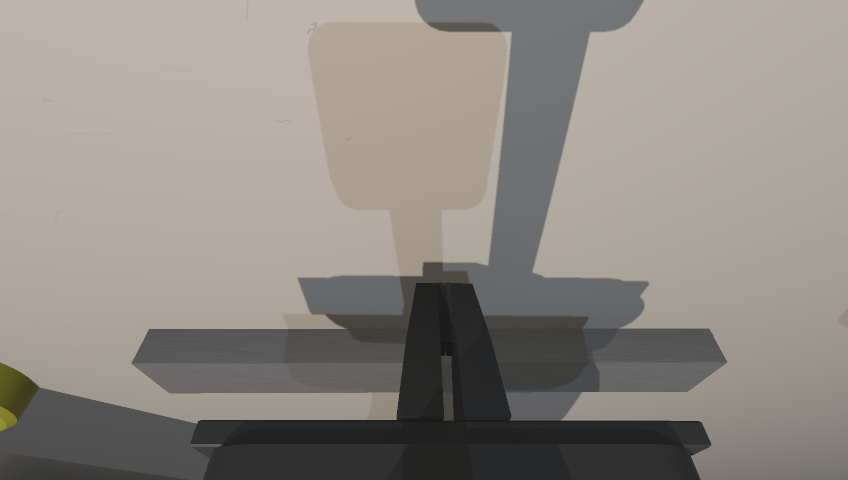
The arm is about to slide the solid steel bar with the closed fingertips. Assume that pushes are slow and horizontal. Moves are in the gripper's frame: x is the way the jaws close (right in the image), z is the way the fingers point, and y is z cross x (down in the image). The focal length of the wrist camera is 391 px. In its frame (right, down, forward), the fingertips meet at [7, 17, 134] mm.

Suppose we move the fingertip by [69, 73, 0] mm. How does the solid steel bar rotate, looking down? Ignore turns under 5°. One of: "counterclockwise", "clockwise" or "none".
clockwise

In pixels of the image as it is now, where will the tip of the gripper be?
[575, 377]

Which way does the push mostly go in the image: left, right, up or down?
right
